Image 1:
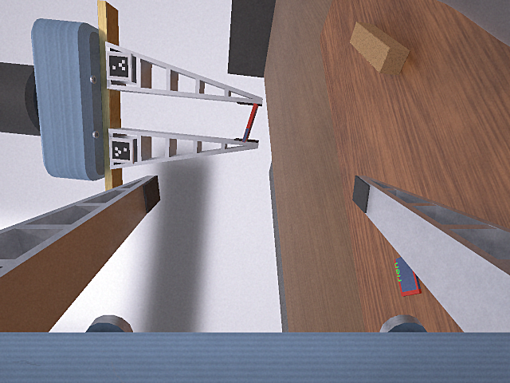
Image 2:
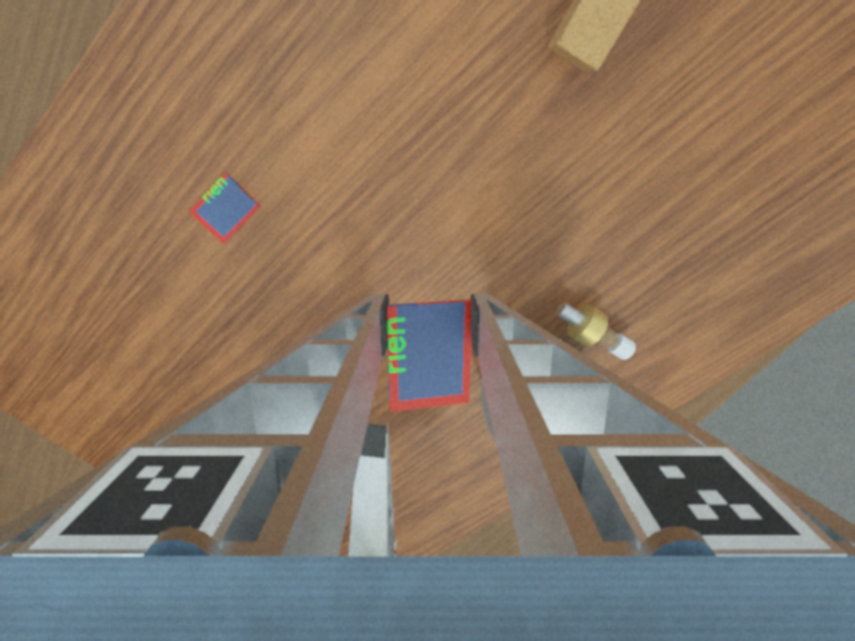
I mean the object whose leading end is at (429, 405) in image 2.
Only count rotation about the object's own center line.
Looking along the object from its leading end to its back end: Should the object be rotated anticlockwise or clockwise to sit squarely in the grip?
Anticlockwise
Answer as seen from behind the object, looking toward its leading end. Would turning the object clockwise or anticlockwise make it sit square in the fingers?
Clockwise
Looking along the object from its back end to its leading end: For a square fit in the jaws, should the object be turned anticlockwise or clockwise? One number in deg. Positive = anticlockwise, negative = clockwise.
-13
